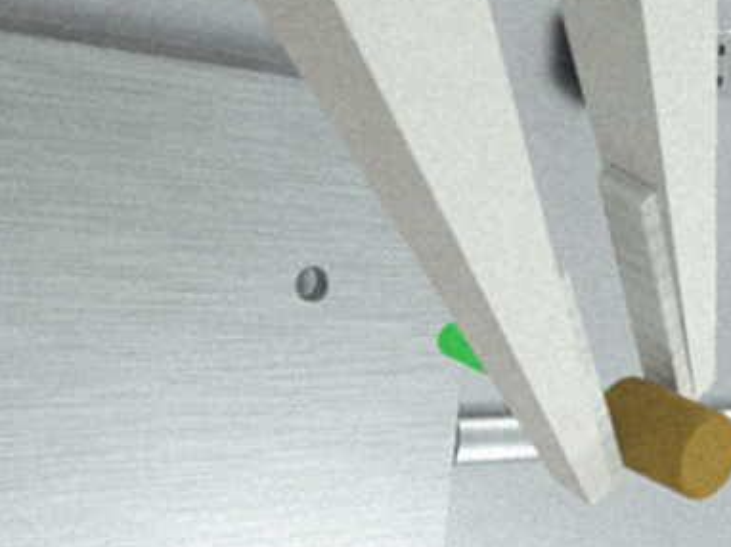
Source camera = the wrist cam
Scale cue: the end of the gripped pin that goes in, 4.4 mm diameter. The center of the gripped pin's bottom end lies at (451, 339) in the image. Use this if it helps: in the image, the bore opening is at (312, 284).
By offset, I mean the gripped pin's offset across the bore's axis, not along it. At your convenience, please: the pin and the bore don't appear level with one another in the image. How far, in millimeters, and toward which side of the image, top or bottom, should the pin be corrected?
Toward the bottom, 1.1 mm
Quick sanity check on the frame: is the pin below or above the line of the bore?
Above
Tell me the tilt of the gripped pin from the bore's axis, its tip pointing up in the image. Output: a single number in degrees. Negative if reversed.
0
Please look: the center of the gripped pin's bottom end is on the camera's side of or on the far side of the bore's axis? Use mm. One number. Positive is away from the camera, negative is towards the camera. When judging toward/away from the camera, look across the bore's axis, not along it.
-1.8
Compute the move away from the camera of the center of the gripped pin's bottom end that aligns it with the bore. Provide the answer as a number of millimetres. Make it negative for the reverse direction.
+1.8
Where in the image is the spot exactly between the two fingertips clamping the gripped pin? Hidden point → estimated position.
(637, 435)
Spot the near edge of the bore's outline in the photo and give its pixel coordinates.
(298, 278)
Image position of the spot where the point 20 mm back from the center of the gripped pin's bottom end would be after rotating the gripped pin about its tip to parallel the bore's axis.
(554, 386)
